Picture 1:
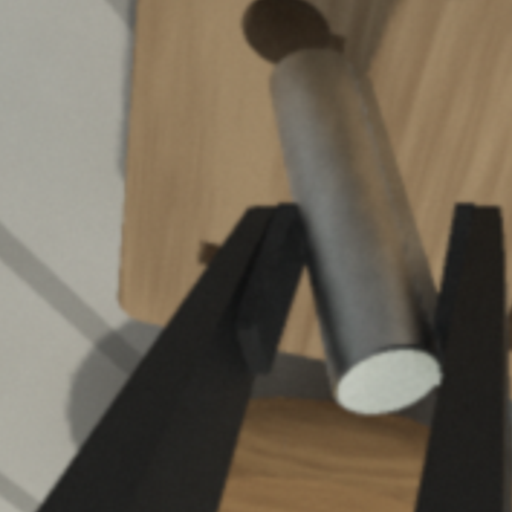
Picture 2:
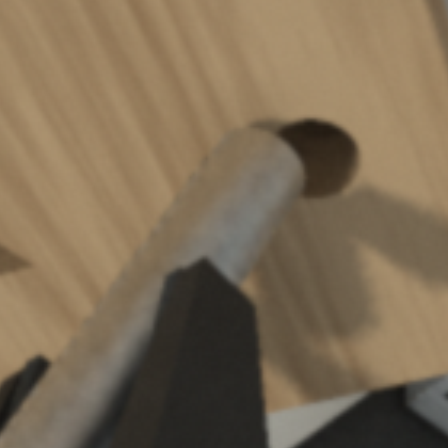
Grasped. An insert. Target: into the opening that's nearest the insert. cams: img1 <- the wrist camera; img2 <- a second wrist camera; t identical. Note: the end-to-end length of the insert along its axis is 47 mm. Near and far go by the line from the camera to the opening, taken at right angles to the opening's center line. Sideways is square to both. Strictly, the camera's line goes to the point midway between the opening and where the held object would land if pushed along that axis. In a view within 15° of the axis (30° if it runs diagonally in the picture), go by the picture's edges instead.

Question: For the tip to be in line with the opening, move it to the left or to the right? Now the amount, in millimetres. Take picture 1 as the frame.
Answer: 5.1 mm left
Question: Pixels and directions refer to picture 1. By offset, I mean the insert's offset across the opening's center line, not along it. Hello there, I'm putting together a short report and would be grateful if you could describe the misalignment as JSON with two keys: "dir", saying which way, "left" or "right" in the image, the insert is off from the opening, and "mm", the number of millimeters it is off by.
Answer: {"dir": "right", "mm": 5.1}
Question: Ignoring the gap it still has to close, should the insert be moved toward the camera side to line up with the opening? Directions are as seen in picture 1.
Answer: Yes
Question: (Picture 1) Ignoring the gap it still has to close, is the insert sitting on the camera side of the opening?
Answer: No
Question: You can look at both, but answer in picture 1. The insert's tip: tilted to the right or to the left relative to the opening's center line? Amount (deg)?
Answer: 21 deg left
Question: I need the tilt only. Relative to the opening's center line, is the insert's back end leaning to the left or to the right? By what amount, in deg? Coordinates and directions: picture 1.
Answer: 21 deg right
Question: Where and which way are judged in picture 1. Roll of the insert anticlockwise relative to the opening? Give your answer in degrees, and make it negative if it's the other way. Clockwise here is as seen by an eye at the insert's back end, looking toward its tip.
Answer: -1
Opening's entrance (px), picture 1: [286, 31]
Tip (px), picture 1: [312, 80]
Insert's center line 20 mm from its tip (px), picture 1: [340, 190]
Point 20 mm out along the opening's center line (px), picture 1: [242, 127]
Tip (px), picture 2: [262, 162]
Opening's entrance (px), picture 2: [313, 159]
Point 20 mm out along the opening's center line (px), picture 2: [303, 268]
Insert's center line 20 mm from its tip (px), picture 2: [180, 284]
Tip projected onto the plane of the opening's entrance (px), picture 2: [265, 144]
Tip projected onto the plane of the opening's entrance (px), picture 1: [318, 63]
